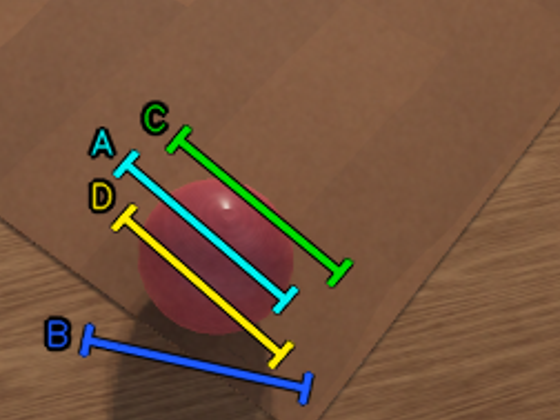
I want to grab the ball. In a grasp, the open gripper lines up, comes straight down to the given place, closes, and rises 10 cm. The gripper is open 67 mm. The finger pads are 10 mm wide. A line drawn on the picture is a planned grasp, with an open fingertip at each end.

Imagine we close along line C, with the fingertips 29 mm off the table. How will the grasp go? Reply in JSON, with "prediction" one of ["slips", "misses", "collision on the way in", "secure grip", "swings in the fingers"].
{"prediction": "slips"}
